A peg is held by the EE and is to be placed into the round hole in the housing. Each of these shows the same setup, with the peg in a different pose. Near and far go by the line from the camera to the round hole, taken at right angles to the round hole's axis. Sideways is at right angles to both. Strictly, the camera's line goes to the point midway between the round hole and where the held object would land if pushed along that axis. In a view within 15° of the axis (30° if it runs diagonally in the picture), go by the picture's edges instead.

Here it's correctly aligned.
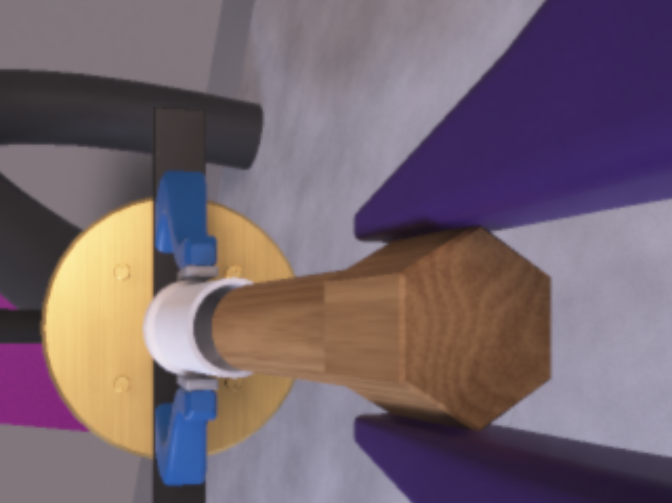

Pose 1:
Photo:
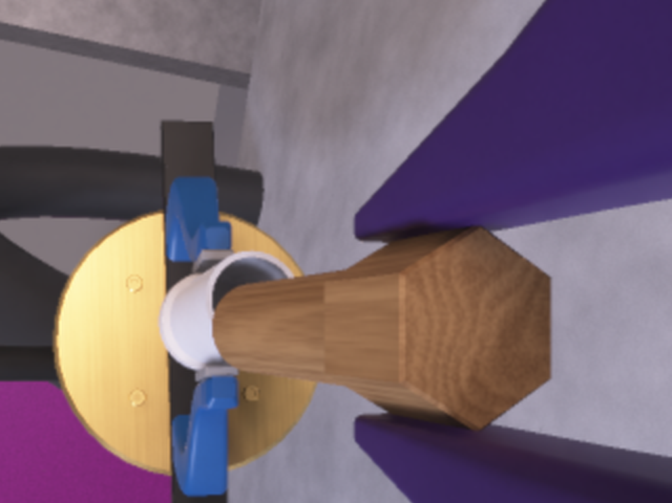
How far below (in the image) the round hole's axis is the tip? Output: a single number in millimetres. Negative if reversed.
4.8
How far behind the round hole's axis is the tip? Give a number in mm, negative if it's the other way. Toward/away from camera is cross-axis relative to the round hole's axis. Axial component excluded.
-4.4
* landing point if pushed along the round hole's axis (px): (245,329)
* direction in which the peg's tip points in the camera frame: [-0.33, 0.00, 0.94]

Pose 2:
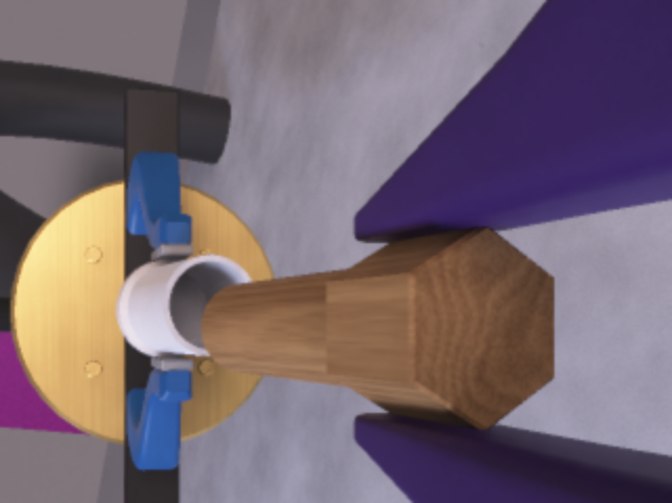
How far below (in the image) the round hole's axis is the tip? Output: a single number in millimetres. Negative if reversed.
4.9
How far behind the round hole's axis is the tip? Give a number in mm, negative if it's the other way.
2.2
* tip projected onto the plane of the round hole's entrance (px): (222,327)
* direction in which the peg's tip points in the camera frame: [-0.38, 0.00, 0.93]

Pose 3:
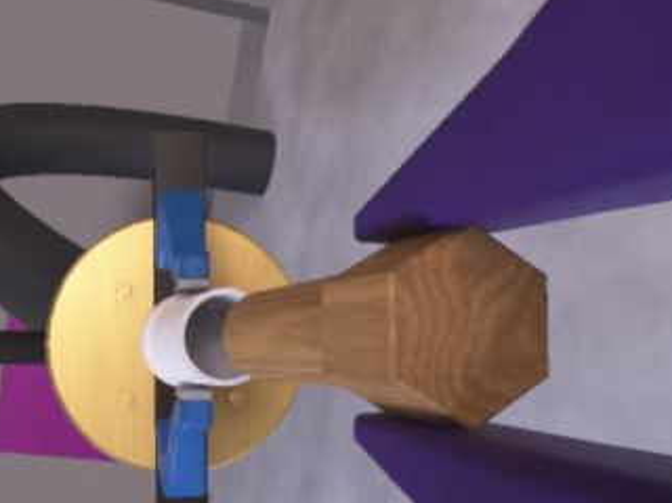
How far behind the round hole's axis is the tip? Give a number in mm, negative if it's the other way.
3.5
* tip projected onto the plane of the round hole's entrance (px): (240,336)
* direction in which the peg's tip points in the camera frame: [-0.29, 0.02, 0.96]

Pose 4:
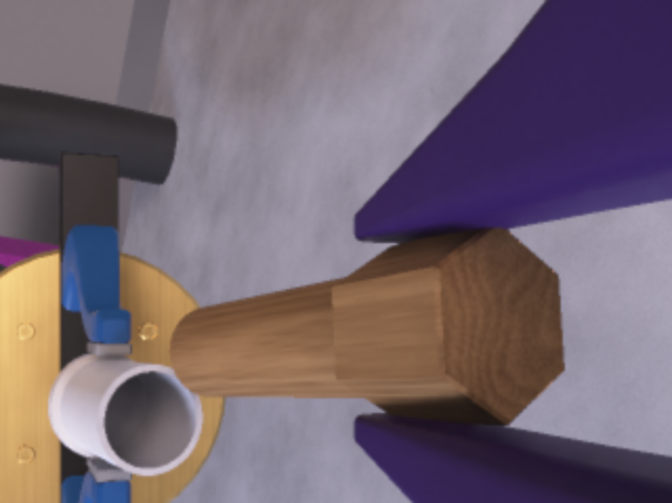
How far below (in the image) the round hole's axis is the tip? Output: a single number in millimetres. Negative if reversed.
-15.0
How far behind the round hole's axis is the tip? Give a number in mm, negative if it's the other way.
8.1
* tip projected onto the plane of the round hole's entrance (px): (202,352)
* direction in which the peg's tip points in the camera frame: [-0.50, 0.07, 0.86]

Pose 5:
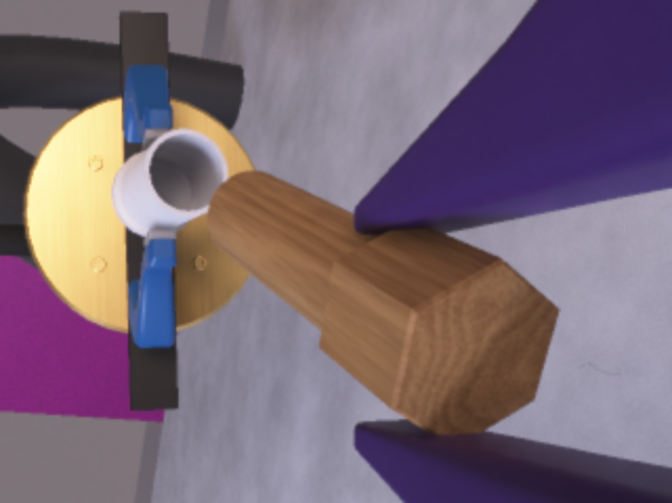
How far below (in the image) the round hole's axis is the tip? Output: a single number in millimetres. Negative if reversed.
13.9
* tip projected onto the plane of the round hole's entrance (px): (190,235)
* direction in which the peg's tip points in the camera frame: [-0.35, -0.35, 0.87]

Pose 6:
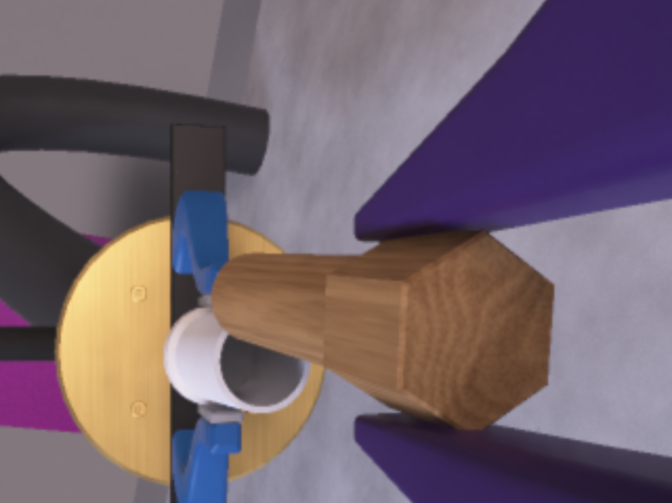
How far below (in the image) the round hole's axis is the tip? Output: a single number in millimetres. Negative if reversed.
-13.3
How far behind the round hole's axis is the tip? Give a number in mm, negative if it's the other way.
-3.5
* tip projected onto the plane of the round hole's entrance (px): (247,296)
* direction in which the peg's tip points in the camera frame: [-0.34, -0.10, 0.94]
